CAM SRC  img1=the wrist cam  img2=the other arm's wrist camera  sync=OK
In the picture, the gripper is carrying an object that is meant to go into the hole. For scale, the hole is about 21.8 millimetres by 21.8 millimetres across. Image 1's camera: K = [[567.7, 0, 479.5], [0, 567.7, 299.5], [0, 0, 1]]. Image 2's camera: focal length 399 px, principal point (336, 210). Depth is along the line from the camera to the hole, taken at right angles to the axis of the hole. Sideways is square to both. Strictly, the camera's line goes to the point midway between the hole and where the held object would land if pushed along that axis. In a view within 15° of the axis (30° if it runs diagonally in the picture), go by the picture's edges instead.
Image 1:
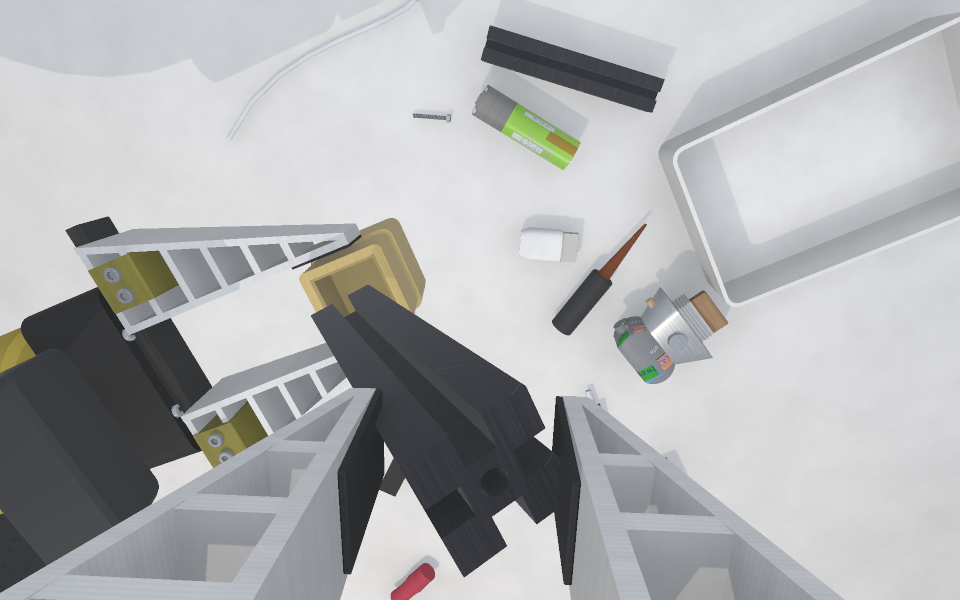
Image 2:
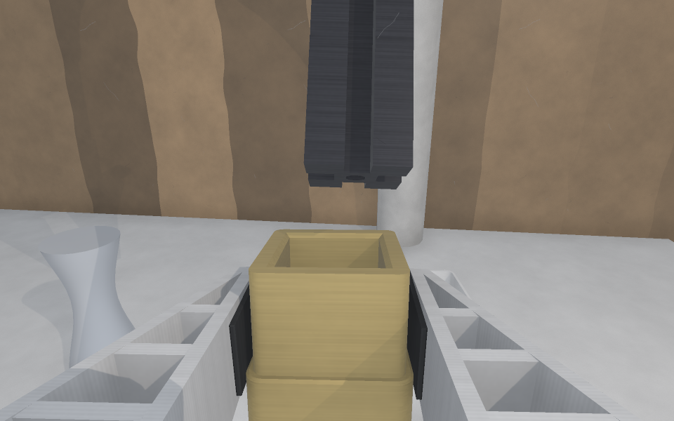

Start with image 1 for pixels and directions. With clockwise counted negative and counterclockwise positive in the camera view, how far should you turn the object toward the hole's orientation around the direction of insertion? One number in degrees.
-2.1°
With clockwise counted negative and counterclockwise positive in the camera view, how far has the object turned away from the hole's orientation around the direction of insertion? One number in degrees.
+2.1°
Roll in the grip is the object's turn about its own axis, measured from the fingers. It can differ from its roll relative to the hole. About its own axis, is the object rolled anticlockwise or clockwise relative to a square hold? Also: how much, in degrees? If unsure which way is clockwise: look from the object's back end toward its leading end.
anticlockwise, 27.7°
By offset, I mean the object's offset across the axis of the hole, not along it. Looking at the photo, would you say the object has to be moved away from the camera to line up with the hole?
No
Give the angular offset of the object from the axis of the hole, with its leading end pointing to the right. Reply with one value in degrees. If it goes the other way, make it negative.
-13.6
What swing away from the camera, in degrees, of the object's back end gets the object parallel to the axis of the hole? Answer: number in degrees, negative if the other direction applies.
16.8
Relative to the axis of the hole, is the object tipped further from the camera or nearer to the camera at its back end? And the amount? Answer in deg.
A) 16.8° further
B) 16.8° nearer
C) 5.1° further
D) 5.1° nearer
B
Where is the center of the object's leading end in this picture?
(354, 326)
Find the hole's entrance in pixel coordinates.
(356, 298)
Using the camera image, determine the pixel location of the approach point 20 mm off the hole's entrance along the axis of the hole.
(345, 317)
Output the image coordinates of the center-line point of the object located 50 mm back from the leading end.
(392, 368)
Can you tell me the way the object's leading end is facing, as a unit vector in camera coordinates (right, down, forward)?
[-0.38, -0.15, 0.91]
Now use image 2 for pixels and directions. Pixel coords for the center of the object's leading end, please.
(355, 177)
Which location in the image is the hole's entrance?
(332, 247)
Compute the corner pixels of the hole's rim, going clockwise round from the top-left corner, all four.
(289, 233), (378, 234), (386, 266), (272, 265)
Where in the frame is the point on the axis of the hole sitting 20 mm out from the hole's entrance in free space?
(331, 155)
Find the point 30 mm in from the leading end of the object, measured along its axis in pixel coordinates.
(359, 44)
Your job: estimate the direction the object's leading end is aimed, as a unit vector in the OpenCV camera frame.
[-0.03, 0.99, -0.15]
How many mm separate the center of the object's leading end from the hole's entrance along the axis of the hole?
15 mm
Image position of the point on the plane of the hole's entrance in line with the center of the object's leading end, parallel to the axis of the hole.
(354, 248)
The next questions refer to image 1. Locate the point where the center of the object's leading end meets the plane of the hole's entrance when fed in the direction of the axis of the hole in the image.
(362, 311)
